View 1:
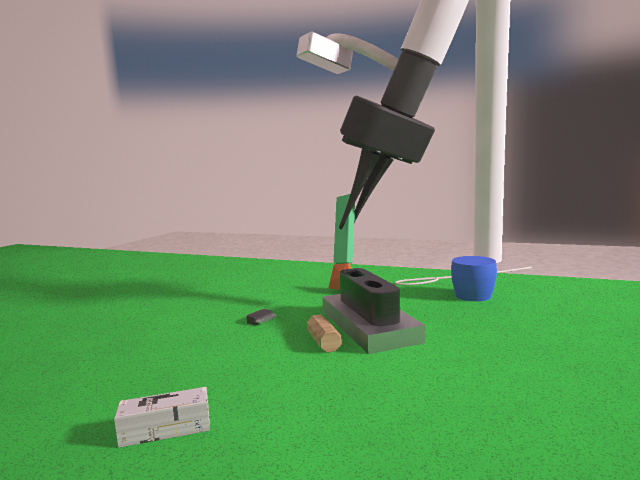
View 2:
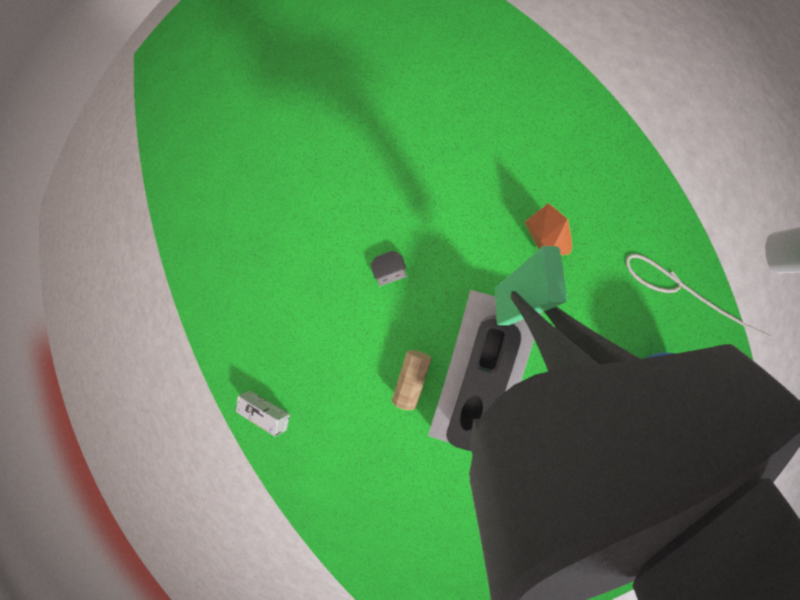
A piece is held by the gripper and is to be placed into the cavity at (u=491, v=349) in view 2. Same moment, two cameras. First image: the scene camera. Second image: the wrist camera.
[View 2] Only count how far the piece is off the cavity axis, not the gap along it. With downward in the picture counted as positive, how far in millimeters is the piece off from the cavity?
-32 mm
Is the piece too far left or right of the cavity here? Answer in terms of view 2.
right
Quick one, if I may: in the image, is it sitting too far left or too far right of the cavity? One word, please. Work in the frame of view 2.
right
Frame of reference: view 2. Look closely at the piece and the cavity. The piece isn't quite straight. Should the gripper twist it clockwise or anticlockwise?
clockwise
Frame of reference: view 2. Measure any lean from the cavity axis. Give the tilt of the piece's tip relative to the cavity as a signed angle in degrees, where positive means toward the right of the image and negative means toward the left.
-14.7°
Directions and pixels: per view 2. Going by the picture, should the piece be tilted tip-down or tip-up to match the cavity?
tip-up
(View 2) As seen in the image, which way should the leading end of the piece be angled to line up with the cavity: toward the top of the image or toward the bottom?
top
